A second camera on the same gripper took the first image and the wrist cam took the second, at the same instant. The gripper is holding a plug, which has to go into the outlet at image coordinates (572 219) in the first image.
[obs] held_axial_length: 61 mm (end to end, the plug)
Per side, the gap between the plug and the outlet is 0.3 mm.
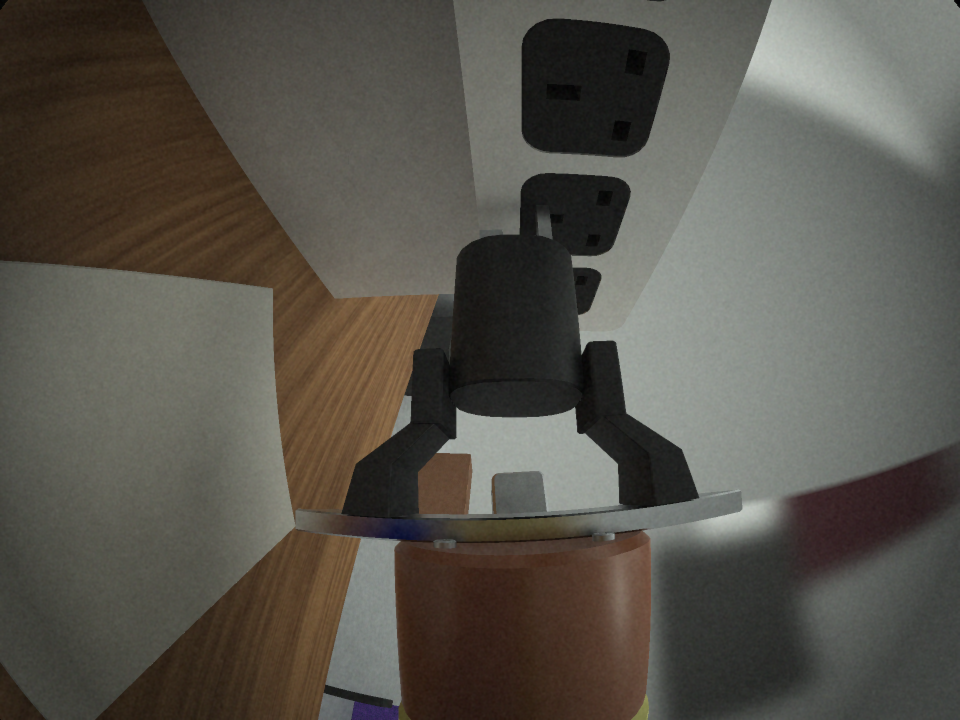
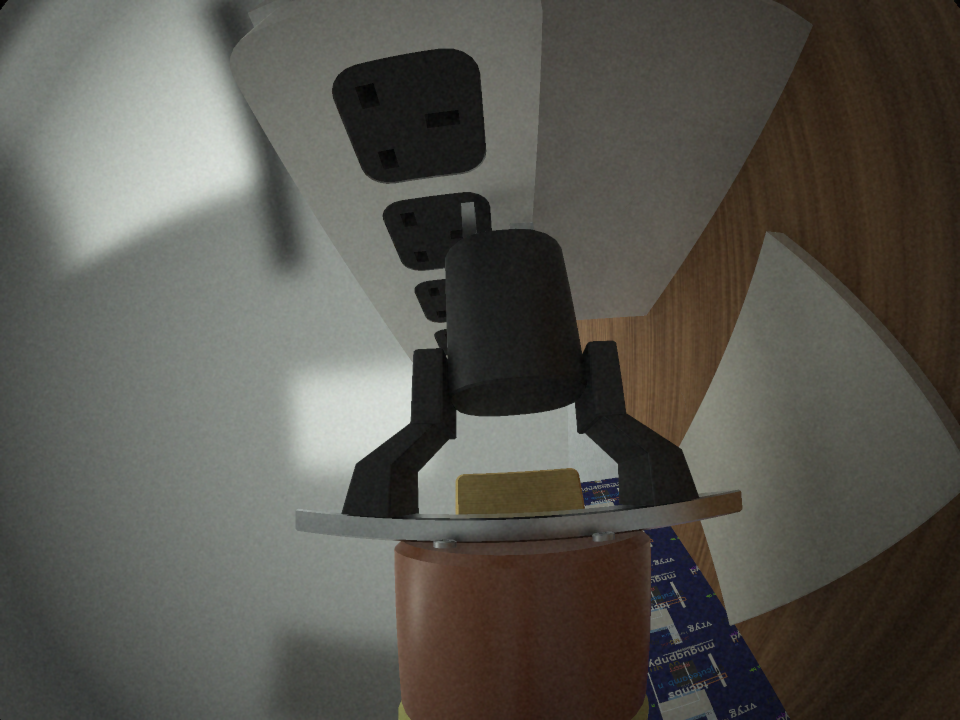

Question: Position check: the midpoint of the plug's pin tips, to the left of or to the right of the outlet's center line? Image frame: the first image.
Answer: left

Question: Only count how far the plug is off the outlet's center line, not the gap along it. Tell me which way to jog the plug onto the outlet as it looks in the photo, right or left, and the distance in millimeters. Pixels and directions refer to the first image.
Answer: Right, 21.0 millimeters

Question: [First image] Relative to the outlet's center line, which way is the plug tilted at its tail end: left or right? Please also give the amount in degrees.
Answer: 0°

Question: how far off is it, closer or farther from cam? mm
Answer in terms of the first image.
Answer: farther, 1.9 mm

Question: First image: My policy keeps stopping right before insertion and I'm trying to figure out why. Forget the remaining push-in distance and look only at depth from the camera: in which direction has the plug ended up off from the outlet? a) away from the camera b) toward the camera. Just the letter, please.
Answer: a
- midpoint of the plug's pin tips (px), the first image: [512, 232]
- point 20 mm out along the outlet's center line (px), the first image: [578, 265]
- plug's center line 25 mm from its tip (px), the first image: [514, 291]
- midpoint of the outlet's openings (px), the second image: [441, 236]
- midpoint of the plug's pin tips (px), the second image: [499, 227]
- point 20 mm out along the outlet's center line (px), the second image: [442, 282]
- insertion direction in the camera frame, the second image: [-0.07, -0.94, 0.34]
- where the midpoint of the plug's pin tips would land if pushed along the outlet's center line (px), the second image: [498, 222]
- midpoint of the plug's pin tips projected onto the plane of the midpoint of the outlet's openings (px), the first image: [512, 227]

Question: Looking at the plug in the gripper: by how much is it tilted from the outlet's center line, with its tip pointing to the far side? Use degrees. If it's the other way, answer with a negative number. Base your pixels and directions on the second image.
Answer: 0
